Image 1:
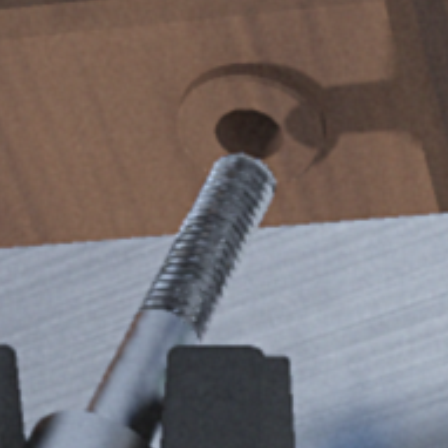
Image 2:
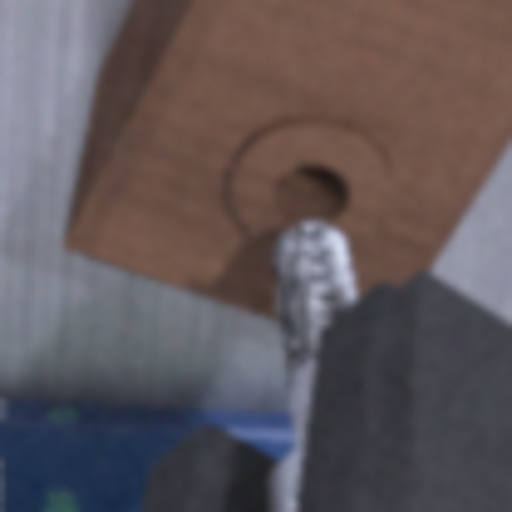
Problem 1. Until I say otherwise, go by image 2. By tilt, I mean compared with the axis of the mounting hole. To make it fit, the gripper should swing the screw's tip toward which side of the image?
Right

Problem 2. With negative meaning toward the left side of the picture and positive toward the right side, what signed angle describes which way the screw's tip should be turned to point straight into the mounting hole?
+6°

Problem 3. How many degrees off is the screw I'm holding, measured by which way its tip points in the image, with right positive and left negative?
-6°

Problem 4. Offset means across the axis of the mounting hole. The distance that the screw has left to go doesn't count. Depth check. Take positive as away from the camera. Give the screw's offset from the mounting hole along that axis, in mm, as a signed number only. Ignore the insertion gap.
+1

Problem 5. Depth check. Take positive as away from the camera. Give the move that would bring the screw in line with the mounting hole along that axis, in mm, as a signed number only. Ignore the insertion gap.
-1

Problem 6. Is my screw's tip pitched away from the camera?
Yes.

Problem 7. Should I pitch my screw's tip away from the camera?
No.
